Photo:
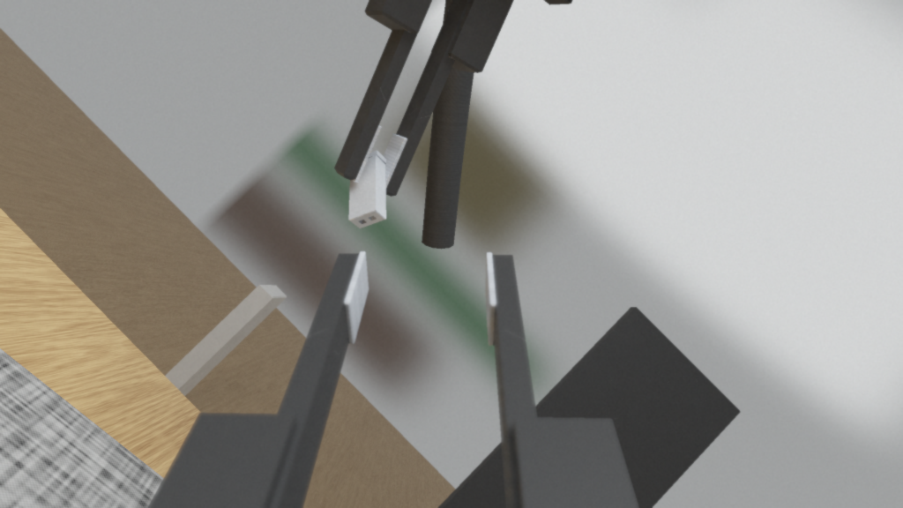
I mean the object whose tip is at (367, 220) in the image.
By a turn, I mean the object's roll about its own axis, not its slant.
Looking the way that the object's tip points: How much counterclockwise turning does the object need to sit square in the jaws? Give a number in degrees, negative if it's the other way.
-24

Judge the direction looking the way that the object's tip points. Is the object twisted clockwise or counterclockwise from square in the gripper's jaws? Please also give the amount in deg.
counterclockwise, 24°

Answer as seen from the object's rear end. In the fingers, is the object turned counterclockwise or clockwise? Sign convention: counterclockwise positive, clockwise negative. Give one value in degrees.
24

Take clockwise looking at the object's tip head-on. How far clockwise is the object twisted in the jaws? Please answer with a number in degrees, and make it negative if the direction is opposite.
24
